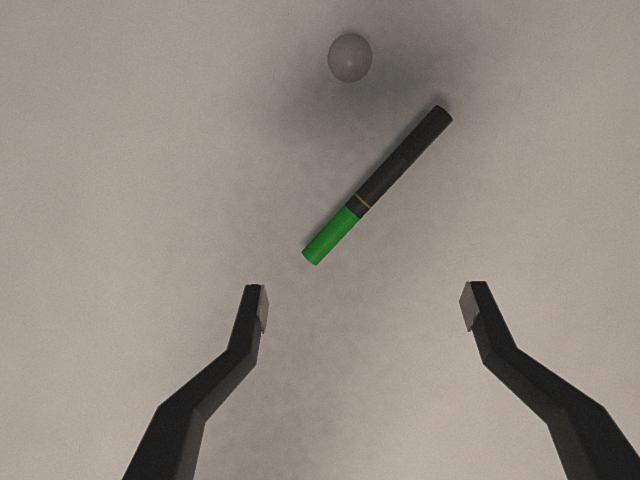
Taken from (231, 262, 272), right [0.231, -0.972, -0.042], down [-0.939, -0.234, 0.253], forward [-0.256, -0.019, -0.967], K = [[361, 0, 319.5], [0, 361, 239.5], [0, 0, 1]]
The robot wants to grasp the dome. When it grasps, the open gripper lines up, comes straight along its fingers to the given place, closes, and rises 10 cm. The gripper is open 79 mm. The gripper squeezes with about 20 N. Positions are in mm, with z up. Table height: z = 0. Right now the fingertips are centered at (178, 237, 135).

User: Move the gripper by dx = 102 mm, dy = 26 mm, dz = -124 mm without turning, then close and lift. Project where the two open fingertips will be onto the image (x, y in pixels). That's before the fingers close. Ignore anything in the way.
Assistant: (292, 74) and (411, 68)

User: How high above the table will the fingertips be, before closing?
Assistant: 11 mm

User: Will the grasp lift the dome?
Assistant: No

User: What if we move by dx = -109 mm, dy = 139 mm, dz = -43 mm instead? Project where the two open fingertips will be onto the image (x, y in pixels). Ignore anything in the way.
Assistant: (17, 376) and (146, 375)

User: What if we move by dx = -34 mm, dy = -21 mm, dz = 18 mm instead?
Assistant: (293, 404) and (500, 404)

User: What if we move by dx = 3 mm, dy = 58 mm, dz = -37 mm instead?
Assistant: (169, 232) and (325, 229)
